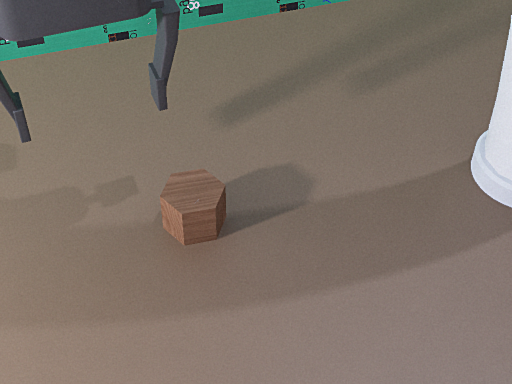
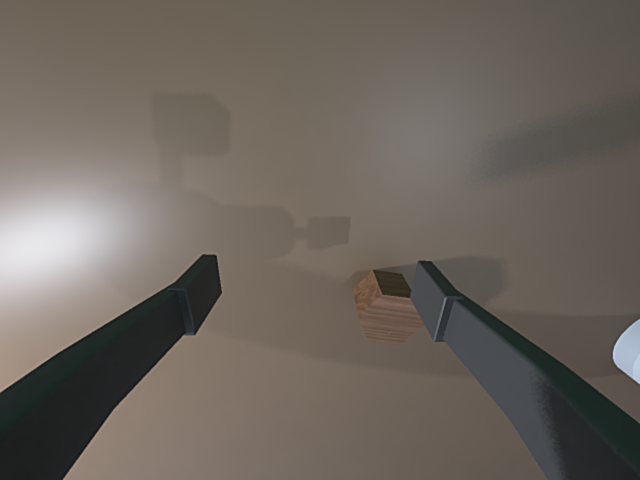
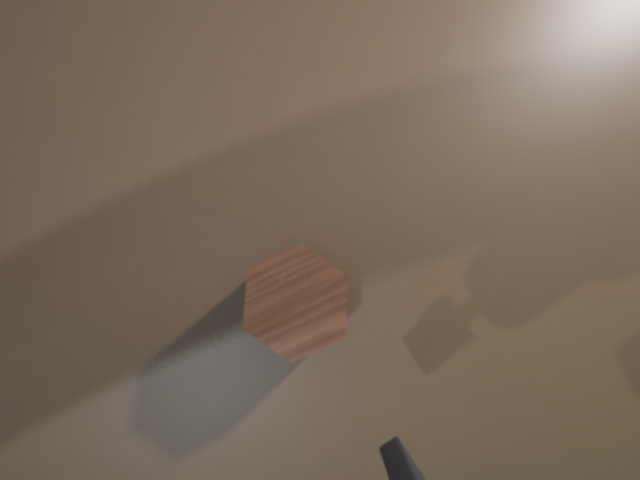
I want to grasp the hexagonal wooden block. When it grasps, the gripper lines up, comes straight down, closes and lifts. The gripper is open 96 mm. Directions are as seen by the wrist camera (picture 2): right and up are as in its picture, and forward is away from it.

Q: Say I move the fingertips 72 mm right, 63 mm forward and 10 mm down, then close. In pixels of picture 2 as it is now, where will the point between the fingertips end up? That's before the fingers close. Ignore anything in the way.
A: [413, 278]

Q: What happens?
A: A finger catches its edge, and pushes it aside.
